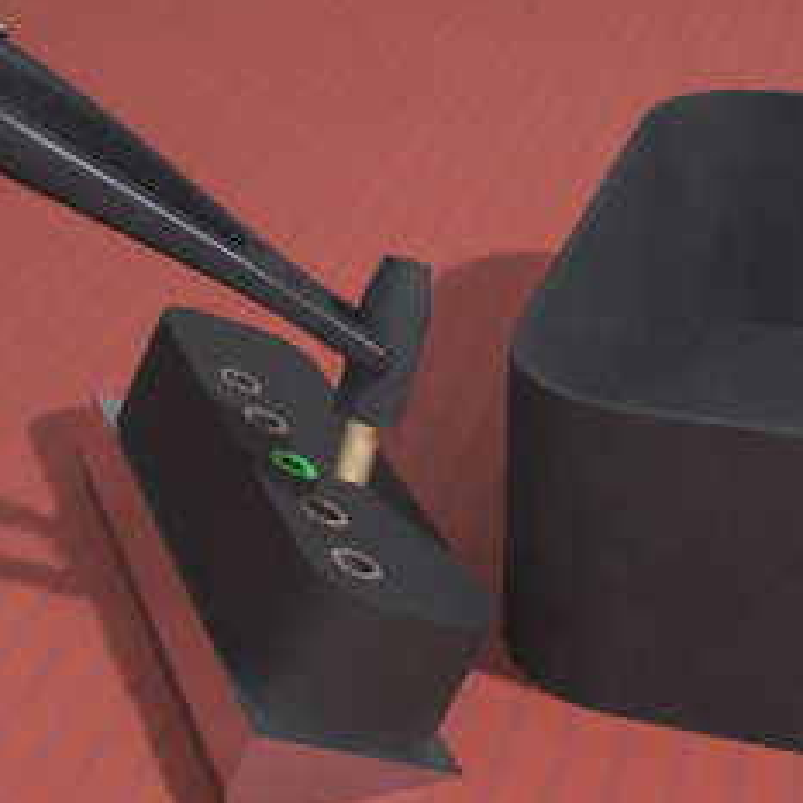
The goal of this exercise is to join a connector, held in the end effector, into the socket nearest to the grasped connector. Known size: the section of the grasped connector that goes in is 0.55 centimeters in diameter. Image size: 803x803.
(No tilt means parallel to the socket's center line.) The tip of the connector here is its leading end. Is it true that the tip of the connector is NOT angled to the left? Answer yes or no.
yes

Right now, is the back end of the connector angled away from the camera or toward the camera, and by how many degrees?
Away from the camera, 7 degrees

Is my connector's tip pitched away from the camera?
No.

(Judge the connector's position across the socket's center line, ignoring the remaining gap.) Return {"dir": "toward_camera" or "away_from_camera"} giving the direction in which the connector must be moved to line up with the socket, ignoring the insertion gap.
{"dir": "away_from_camera"}

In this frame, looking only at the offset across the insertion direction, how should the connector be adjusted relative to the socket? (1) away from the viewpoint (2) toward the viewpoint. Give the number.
1

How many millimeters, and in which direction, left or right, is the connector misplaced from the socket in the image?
1.7 mm, right

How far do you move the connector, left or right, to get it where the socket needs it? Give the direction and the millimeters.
1.7 mm left

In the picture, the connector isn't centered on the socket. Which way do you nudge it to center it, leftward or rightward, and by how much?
Leftward, 1.7 mm
